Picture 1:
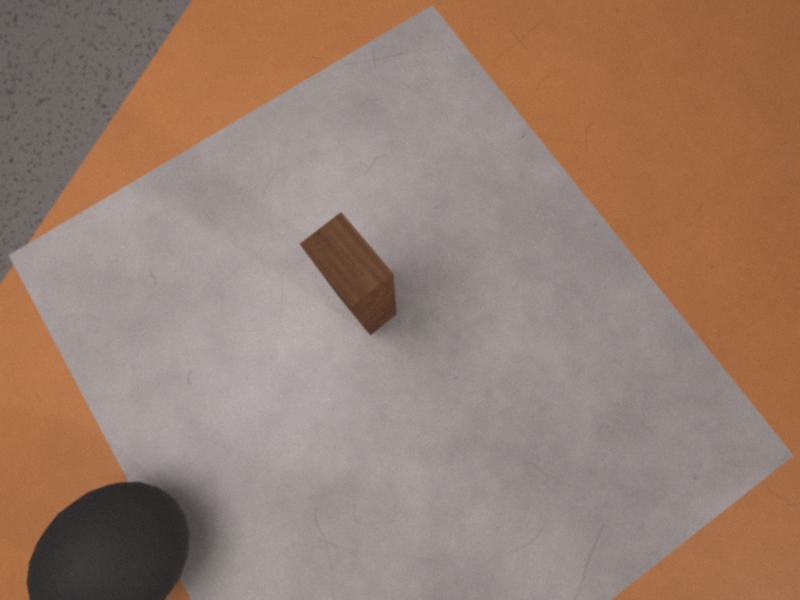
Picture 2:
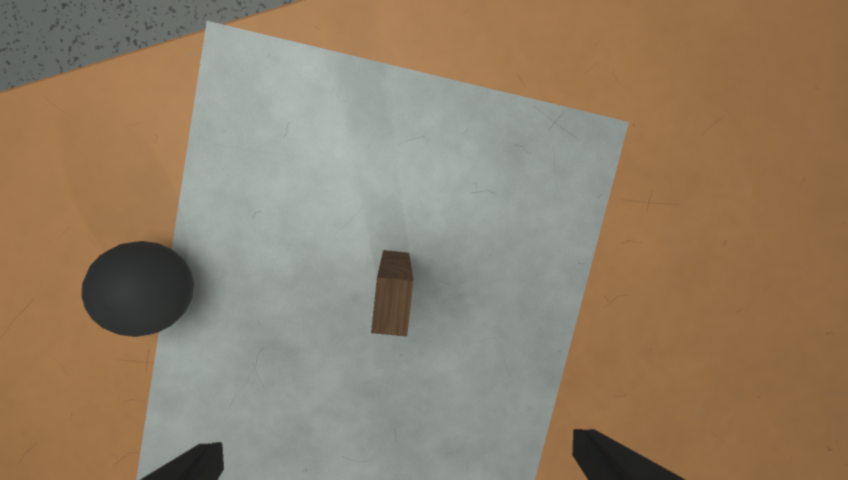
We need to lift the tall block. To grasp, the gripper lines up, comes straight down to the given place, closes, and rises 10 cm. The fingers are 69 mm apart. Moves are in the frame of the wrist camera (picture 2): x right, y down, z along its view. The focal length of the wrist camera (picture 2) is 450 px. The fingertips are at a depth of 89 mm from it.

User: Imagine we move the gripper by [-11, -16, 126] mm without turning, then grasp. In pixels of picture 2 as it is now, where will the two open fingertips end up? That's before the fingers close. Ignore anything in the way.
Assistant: [319, 295] and [464, 292]

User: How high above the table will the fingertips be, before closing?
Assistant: 79 mm

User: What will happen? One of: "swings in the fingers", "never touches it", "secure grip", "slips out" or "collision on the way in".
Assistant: secure grip
